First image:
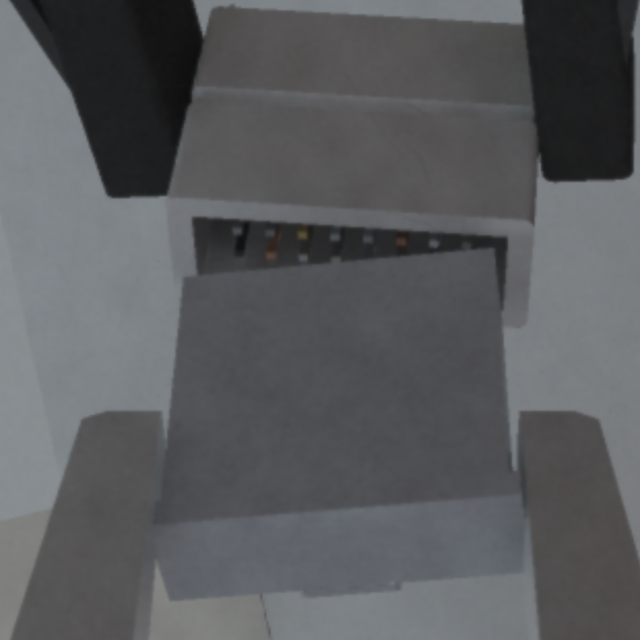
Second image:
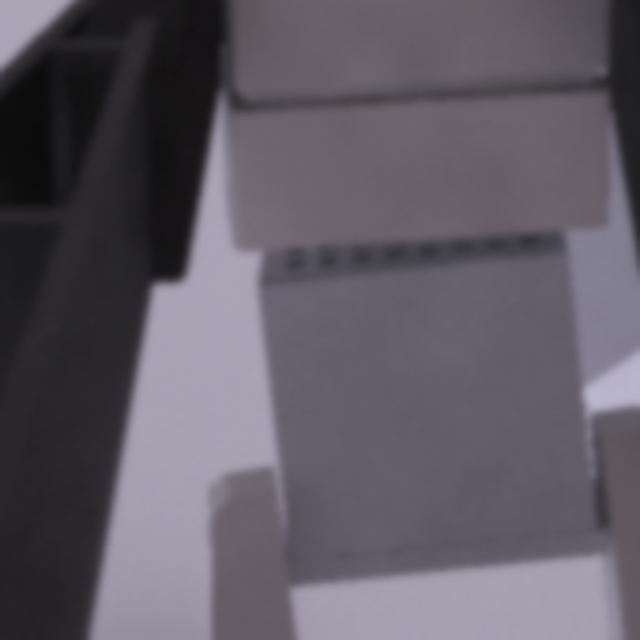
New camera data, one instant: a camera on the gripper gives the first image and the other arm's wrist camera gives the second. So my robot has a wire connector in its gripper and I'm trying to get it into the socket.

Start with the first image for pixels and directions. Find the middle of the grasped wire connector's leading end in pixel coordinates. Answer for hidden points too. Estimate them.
(344, 296)
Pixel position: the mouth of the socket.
(349, 264)
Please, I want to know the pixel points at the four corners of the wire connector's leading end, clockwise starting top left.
(183, 274), (493, 244), (502, 317), (202, 345)
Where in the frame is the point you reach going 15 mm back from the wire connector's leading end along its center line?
(342, 446)
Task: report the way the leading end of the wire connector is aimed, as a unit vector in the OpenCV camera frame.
[0.00, -0.67, 0.74]
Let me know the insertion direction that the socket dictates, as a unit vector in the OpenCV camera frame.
[0.09, -0.72, 0.69]
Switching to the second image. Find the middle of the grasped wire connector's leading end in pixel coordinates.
(412, 245)
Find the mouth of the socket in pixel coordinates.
(412, 203)
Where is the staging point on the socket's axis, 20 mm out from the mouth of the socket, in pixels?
(413, 446)
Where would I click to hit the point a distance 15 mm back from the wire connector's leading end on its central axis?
(433, 432)
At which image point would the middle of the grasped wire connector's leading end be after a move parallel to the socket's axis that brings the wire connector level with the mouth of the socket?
(412, 203)
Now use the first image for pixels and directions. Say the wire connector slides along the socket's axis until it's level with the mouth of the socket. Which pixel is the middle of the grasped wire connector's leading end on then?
(349, 263)
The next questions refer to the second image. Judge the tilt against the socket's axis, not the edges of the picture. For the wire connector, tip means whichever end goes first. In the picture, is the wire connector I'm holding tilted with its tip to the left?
Yes
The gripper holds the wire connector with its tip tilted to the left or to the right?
The tip is tilted to the left.
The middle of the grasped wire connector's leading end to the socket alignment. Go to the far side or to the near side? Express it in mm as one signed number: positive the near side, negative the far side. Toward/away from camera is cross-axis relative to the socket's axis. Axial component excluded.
-0.1
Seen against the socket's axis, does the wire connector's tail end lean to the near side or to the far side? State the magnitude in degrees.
3° to the near side
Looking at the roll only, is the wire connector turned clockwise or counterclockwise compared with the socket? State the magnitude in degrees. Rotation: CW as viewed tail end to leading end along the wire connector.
7° counterclockwise
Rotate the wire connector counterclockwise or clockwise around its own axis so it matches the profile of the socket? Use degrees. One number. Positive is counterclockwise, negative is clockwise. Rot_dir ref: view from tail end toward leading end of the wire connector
-7
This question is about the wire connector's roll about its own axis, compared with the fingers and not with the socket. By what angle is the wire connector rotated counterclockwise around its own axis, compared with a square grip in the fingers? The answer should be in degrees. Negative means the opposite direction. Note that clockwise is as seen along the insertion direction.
7
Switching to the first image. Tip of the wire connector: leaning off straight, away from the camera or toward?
Away
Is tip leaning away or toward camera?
away
